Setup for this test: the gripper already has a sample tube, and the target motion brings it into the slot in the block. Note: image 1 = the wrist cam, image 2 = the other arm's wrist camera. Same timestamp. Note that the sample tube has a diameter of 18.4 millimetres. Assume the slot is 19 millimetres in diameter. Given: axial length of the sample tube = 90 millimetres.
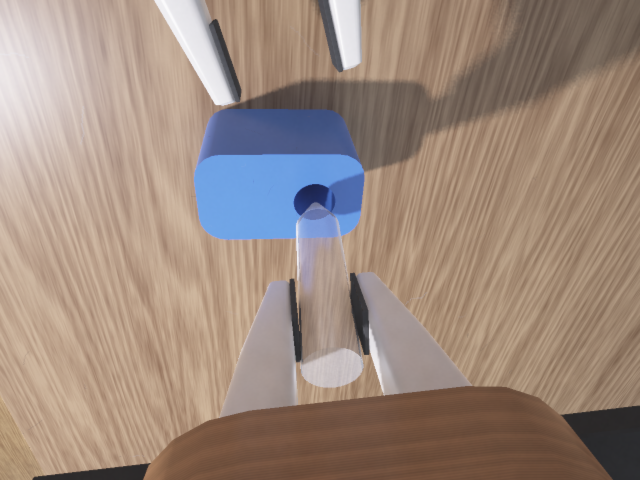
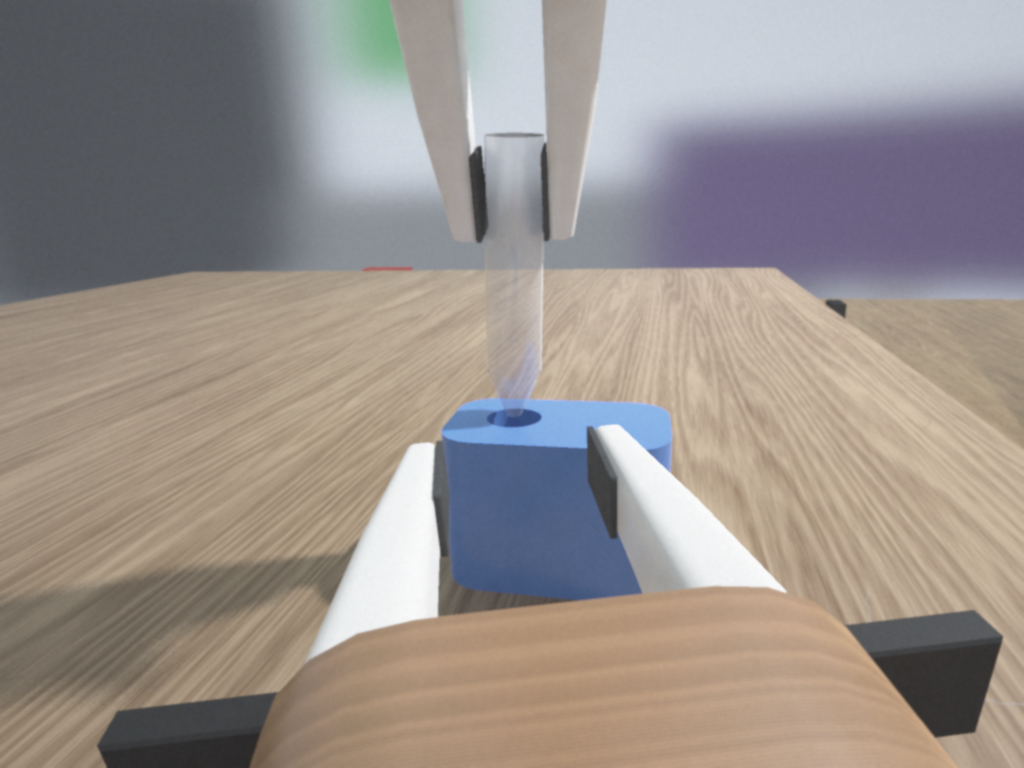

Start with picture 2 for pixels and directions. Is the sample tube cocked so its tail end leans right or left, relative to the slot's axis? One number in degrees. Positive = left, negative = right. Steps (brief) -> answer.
Tip at [513, 414]
50 mm back along its center line: [514, 268]
If it were straight, that would be at [508, 268]
The difference has a component of 5.6 px right
At about 3.12 px/mm, that's 5.6 / 3.12 = 1.8 mm
Its tail end leans asin(1.8 / 50) = 2° that way, so its tip points left
Final answer: -2
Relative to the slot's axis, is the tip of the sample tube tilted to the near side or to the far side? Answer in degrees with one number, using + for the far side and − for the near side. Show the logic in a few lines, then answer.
If it were straight, the sample tube would be seen about 70° from end-on
It's seen about 70° from end-on
Its tail end leans 70 - 70 = 0°
Final answer: 0
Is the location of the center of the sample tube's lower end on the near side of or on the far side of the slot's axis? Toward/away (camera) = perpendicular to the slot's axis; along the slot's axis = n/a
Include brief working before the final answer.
Picture 2: tip at [513, 414], slot at [514, 417]
Picture 1: tip at [315, 206], slot at [314, 202]
Let g be the gap along the axis, d the offset away from picture 2's camera, and s the offset to the right in picture 2
s ≈ 0.0 mm
In picture 2 it looks 1.0 mm out along the axis: 0.94 g + 0.34 d = 1.0
In picture 1 it looks 2.0 mm out along the axis: 0.53 g + 0.85 d + 0.03 s = 2.0
Solving: g = 0.3 mm, d = 2.2 mm
Final answer: far side
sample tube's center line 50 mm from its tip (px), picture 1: [323, 279]
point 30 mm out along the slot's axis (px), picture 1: [321, 241]
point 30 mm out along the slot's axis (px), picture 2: [511, 331]
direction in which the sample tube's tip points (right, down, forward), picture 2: [0.00, 0.95, 0.30]
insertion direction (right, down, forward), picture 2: [0.03, 0.96, 0.29]
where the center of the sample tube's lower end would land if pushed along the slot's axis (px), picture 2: [513, 415]
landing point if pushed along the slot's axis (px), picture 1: [315, 206]
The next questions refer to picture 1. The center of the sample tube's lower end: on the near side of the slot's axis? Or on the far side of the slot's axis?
far side
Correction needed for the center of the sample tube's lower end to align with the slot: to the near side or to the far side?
near side
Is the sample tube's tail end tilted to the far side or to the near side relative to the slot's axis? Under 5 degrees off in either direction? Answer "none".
none
